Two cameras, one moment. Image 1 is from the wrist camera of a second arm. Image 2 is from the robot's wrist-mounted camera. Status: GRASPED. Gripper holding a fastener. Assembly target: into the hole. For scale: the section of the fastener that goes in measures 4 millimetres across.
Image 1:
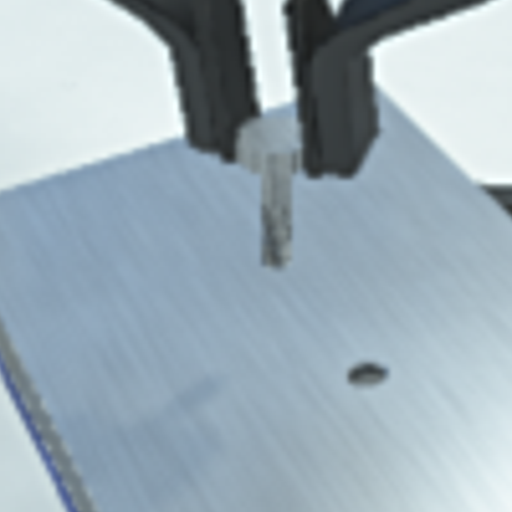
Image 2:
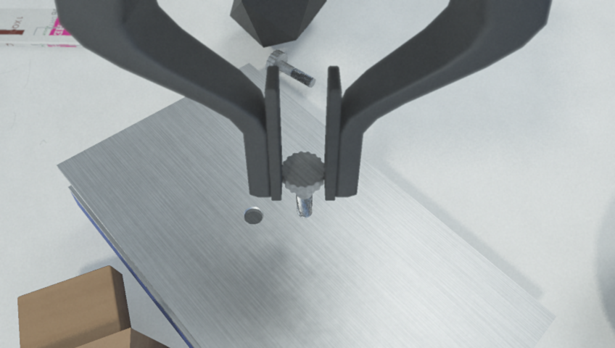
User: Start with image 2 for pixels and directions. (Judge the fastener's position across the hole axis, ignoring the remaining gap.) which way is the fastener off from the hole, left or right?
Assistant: right

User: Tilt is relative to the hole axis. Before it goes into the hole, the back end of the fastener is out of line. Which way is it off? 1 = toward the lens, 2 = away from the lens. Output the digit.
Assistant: 1

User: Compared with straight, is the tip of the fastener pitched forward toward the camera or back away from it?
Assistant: The tip is pitched back away from the camera.

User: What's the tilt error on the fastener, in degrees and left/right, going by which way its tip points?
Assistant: 6° right

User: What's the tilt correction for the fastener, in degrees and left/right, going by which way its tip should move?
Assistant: 6° left

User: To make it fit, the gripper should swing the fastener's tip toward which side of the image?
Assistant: Left

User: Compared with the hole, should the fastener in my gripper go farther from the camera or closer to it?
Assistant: It should go farther from the camera.
